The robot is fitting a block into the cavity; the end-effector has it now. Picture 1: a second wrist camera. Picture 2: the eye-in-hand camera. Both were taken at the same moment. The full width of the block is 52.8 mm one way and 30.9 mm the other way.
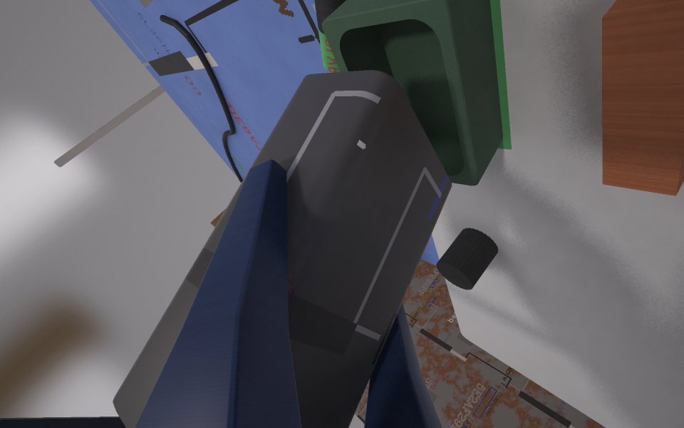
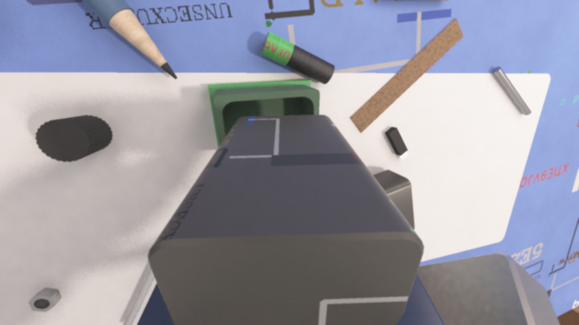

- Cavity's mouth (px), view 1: (404, 110)
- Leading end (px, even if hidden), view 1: (384, 136)
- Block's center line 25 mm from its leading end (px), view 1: (348, 209)
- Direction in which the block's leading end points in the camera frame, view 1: [0.44, -0.87, 0.23]
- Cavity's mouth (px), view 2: (271, 126)
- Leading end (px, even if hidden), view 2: (284, 142)
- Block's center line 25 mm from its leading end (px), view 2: (284, 161)
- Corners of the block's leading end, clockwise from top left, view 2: (235, 117), (330, 115), (327, 163), (241, 166)
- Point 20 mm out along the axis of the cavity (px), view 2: (278, 137)
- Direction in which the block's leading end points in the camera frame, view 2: [-0.02, -0.43, 0.90]
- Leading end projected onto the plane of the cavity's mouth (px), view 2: (277, 132)
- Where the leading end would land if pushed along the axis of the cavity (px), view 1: (412, 100)
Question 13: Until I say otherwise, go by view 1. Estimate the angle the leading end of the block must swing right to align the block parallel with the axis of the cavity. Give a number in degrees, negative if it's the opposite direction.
10
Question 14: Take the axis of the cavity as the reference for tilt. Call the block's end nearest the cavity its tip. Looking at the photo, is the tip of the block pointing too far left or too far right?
It's pointing too far left.
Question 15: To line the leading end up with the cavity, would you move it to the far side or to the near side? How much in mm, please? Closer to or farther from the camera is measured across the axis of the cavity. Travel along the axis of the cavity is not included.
Far side, 5.3 mm
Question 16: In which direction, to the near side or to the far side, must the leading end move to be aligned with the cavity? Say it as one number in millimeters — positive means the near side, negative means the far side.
-5.3
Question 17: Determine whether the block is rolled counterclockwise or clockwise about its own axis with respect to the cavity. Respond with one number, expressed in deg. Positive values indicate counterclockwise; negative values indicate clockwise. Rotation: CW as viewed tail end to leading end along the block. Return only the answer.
0
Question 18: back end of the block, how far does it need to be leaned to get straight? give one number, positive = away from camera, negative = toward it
-10°
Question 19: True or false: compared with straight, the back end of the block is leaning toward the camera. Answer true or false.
false
